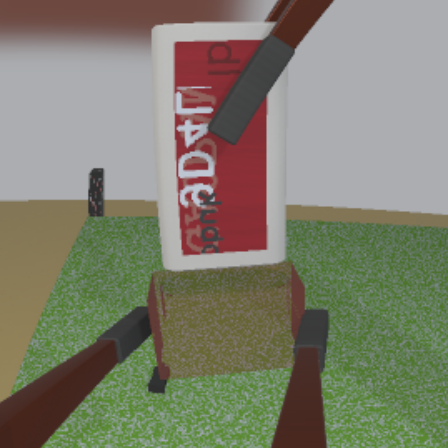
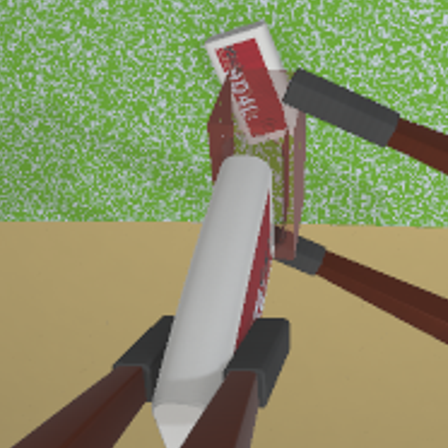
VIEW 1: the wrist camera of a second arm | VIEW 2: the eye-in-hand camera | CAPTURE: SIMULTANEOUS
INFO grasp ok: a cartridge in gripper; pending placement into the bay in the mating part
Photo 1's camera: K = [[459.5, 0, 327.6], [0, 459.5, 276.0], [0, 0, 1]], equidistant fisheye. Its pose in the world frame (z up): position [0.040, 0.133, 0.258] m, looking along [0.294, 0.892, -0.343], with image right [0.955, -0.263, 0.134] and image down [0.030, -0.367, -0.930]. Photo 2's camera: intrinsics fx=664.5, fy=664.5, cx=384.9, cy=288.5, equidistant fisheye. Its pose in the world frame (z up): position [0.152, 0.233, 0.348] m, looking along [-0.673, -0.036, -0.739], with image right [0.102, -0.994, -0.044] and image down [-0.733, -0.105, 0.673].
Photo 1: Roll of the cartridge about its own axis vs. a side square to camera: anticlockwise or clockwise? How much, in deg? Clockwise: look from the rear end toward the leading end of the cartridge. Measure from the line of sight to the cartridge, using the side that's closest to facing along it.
2.1° anticlockwise
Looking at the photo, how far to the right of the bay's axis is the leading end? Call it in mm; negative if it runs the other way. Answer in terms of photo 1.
0
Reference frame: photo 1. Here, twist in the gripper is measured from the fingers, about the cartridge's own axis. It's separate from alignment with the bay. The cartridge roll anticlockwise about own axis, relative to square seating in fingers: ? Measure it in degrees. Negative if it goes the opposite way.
-5.8
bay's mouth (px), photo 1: (224, 279)
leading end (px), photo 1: (224, 260)
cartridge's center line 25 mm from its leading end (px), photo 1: (221, 178)
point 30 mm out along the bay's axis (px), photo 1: (219, 182)
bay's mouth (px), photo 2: (253, 197)
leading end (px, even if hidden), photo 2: (248, 210)
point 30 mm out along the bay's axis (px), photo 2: (232, 282)
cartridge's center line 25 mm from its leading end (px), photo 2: (231, 283)
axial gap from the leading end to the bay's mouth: 6 mm
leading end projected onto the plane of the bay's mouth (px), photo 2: (252, 195)
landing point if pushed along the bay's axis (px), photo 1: (225, 278)
